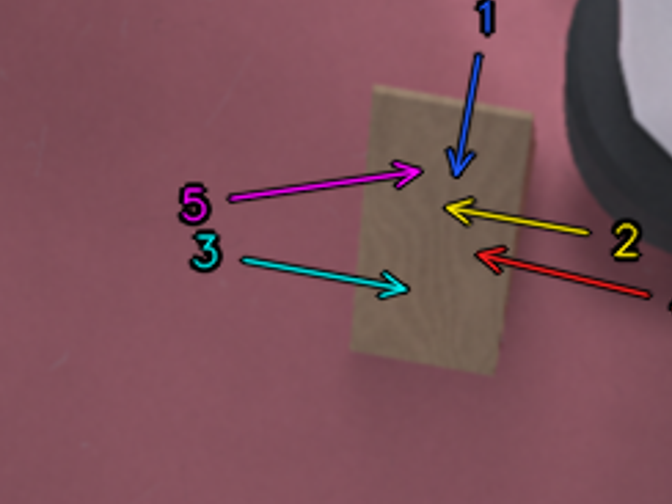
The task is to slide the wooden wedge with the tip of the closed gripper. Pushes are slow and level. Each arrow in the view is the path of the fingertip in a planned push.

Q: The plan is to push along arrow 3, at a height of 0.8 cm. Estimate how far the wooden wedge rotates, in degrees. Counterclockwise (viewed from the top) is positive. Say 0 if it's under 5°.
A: 21
